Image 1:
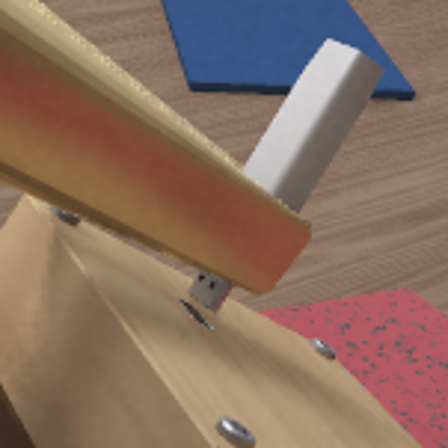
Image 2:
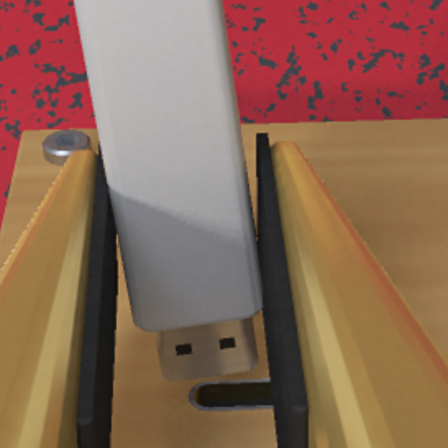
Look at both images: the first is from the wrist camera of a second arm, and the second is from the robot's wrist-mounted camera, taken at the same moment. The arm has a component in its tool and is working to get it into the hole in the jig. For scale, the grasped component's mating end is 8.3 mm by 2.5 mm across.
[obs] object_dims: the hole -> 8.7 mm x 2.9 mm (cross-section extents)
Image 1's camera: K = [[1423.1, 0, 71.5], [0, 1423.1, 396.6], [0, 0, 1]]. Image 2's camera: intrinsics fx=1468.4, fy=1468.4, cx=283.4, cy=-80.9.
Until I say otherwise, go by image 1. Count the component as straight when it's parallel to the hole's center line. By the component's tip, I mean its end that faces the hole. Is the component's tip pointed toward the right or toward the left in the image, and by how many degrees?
Toward the right, 3°
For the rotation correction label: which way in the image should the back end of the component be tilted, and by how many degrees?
Right, 3°
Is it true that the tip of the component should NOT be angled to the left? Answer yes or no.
no
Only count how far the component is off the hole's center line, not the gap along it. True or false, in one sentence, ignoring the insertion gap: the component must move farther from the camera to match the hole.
False, it must not move farther from the camera.
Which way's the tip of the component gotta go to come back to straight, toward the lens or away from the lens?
Away
